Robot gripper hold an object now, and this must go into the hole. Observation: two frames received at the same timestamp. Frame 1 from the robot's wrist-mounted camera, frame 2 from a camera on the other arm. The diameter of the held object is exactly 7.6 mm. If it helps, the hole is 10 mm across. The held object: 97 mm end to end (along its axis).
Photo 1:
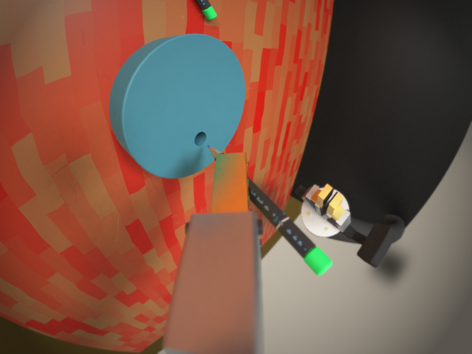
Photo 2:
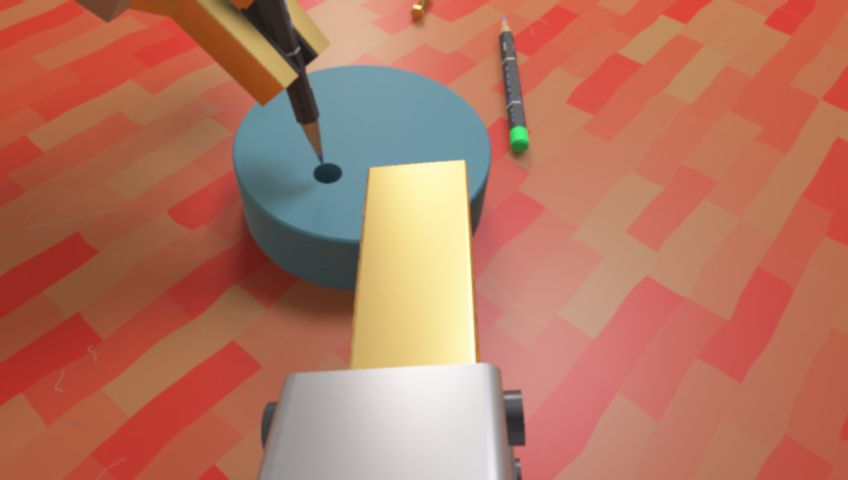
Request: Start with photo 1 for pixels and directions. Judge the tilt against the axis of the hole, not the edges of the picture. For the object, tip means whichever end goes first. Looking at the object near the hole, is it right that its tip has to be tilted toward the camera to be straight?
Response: Yes

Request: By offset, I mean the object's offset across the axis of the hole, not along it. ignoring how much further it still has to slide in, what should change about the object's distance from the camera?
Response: make it closer
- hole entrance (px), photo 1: (200, 138)
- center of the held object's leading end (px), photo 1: (207, 145)
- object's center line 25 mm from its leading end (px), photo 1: (226, 165)
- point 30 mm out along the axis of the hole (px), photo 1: (234, 157)
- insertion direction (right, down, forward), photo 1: [-0.74, -0.46, 0.49]
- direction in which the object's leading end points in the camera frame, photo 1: [-0.52, -0.56, 0.65]
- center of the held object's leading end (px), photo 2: (322, 165)
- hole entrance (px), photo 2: (327, 173)
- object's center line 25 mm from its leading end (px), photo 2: (301, 97)
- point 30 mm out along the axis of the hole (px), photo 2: (321, 103)
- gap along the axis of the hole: 6.2 mm
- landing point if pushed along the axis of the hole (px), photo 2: (324, 178)
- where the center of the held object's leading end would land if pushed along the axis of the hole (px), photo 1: (201, 141)

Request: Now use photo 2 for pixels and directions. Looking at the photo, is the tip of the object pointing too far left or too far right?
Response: It's pointing too far right.

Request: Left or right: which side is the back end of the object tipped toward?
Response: Left

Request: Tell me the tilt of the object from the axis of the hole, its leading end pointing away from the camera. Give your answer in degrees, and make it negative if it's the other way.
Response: -13

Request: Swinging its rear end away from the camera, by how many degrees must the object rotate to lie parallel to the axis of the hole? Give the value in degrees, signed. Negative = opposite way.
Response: -13
